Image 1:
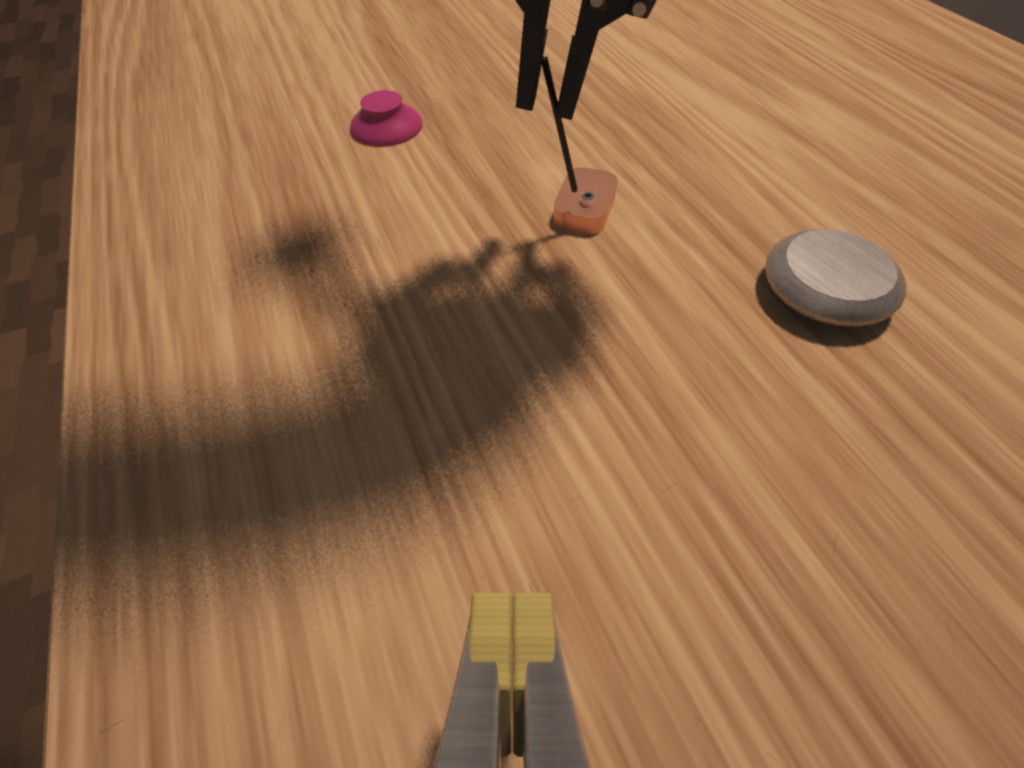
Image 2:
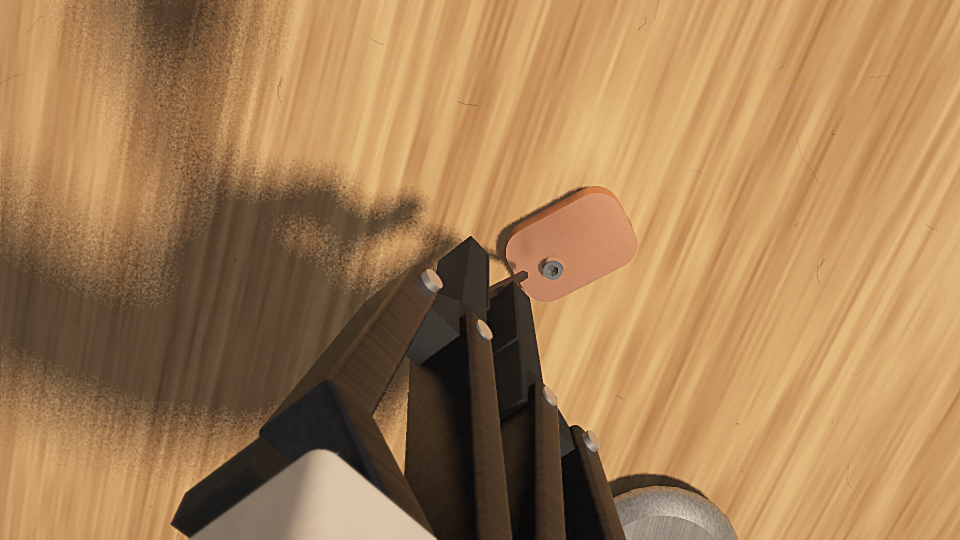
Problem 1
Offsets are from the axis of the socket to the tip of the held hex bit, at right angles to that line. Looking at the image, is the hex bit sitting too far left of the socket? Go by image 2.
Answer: Yes
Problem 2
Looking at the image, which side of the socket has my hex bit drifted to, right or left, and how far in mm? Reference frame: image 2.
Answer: Left, 9 mm
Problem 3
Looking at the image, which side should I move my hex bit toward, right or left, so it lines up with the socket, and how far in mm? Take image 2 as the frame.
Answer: Right, 9 mm
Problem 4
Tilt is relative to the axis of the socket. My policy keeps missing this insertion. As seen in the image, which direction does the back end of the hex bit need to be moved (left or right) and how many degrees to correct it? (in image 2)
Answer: Right, 8 degrees
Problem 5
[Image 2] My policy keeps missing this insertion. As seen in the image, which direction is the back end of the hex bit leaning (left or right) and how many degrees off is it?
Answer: Left, 8 degrees
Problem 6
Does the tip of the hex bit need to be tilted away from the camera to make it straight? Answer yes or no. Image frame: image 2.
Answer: no
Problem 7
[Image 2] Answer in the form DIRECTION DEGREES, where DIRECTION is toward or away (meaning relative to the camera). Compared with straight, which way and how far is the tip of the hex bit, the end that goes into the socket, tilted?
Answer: away 14
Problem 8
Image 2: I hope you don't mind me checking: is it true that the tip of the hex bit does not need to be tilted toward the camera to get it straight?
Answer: No
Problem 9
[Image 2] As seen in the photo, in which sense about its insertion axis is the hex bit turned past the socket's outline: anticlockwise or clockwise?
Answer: anticlockwise
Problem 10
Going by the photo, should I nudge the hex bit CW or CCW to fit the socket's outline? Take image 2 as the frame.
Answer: Nudge it 9° CW.
